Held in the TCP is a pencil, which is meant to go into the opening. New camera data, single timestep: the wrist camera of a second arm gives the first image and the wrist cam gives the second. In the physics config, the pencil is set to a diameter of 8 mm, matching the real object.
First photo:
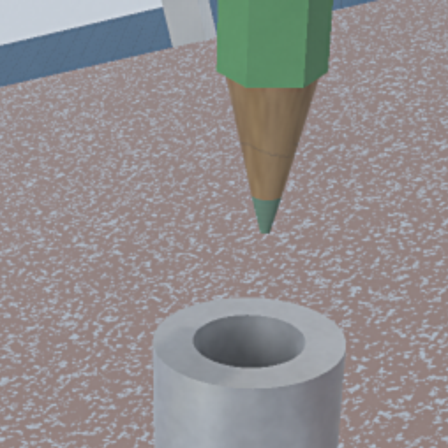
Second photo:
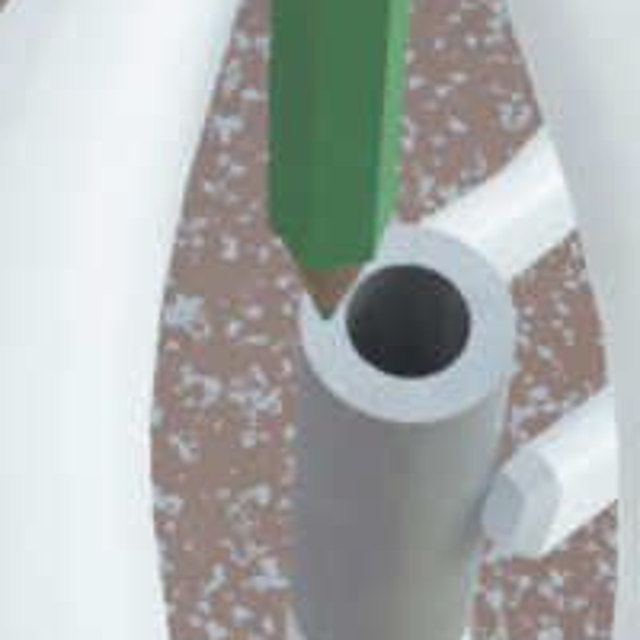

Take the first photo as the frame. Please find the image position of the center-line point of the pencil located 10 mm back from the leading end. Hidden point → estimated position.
(271, 100)

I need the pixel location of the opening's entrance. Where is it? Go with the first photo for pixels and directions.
(249, 340)

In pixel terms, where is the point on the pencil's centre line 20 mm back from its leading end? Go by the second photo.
(334, 145)

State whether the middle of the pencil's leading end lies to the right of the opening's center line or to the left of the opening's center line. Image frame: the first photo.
right

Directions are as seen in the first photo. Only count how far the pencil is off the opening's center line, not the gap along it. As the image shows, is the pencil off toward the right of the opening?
Yes

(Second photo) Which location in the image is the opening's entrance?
(408, 320)

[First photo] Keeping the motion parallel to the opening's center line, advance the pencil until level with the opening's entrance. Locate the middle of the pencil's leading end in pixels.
(262, 302)

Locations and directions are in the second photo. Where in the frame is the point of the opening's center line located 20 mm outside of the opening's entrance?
(424, 157)

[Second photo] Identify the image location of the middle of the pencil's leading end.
(326, 316)

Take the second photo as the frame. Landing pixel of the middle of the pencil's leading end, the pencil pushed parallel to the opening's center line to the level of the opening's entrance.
(323, 361)

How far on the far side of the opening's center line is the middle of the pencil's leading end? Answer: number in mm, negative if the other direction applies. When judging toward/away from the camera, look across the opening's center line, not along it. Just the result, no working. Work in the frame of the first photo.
6

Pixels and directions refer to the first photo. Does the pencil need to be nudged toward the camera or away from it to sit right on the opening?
Toward it

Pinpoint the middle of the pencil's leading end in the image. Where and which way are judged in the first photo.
(265, 231)

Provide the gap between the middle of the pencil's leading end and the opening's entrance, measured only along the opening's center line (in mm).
6

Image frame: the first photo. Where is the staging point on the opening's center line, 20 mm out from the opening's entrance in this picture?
(258, 72)

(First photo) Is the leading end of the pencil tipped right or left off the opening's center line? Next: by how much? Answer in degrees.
0°

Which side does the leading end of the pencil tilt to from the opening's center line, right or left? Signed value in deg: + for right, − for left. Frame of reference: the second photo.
0

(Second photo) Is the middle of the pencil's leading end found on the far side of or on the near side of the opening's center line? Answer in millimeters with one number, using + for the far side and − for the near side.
-4

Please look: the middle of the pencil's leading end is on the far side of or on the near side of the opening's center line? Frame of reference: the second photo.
near side
